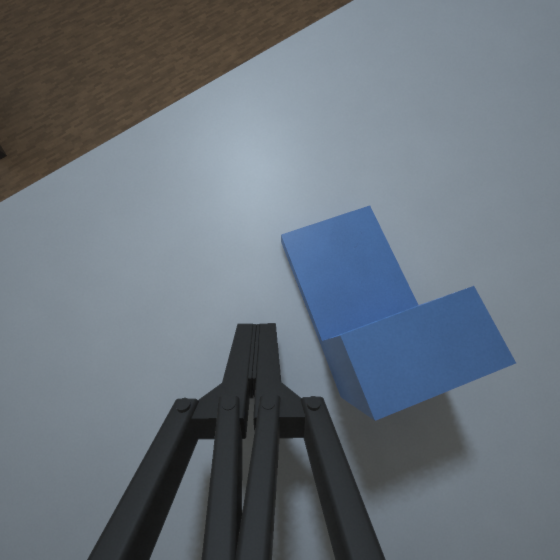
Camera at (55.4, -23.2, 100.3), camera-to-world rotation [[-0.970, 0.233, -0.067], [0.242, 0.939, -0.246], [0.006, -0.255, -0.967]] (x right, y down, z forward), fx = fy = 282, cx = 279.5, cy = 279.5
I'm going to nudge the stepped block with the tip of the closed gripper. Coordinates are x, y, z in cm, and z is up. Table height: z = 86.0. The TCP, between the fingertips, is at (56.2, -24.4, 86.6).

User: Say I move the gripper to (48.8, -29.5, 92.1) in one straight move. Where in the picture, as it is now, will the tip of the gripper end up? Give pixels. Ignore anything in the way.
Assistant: (418, 127)

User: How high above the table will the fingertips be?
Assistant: 6.1 cm

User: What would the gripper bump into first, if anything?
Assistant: The stepped block

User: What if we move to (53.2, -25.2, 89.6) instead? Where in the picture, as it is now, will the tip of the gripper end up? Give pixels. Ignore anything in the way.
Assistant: (322, 290)
